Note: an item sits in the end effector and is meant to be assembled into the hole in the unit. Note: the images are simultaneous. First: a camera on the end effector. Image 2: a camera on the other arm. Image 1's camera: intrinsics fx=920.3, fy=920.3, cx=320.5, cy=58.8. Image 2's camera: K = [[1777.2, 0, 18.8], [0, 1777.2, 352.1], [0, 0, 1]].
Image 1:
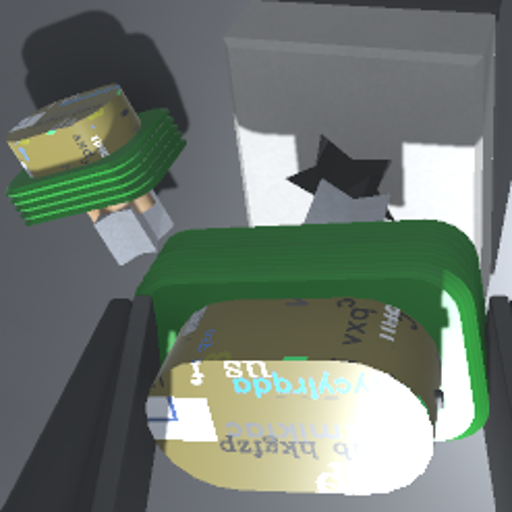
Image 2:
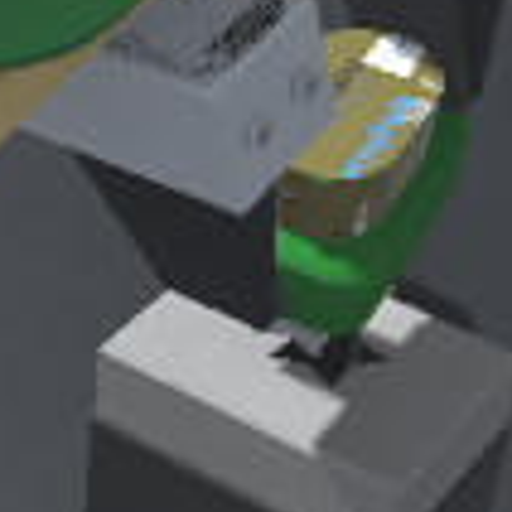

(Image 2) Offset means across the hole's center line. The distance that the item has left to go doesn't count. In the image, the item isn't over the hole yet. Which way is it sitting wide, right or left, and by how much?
Left, 3.8 mm
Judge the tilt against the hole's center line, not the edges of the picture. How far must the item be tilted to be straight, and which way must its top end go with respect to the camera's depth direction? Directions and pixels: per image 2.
7 degrees, top end away from the camera
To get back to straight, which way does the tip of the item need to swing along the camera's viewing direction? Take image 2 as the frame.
Toward the camera
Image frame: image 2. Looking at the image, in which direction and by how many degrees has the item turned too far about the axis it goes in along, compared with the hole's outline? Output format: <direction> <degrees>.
counterclockwise 8
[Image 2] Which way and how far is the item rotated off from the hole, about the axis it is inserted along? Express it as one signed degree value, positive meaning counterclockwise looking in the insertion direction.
+8°
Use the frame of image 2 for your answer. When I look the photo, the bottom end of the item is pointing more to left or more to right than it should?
left
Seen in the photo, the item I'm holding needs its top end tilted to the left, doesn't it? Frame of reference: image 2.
Yes
